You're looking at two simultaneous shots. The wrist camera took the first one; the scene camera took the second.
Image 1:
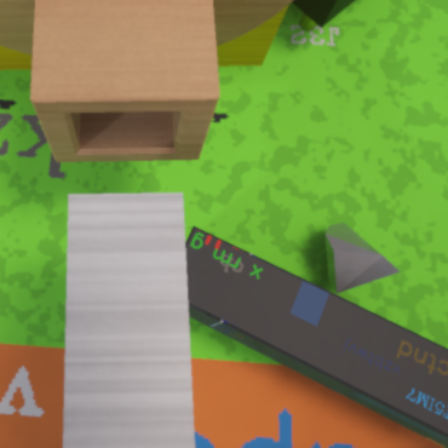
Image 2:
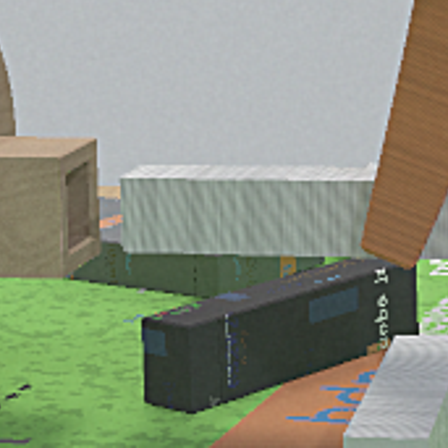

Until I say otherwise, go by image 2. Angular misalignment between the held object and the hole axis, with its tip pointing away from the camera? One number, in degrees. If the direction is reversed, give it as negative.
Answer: 0
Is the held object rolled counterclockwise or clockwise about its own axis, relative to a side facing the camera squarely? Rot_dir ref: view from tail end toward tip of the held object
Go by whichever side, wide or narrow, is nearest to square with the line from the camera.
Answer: Counterclockwise
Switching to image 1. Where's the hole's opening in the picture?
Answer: (126, 135)
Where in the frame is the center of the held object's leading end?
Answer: (126, 207)
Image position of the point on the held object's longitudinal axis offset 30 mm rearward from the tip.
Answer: (128, 398)
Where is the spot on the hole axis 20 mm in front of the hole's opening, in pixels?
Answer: (127, 246)
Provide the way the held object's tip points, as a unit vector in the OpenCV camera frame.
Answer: [-0.01, -0.94, 0.33]
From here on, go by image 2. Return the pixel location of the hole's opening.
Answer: (80, 206)
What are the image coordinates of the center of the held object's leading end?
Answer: (132, 207)
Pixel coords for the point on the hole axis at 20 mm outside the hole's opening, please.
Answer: (158, 207)
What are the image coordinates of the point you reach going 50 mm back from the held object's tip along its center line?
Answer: (332, 211)
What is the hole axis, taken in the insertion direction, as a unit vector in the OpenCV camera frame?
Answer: [-0.96, 0.04, 0.29]
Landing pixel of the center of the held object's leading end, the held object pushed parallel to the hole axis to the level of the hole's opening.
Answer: (80, 206)
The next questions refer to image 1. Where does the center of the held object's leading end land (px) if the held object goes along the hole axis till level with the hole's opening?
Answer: (125, 135)
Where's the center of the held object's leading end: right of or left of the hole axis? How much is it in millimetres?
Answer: 0 mm
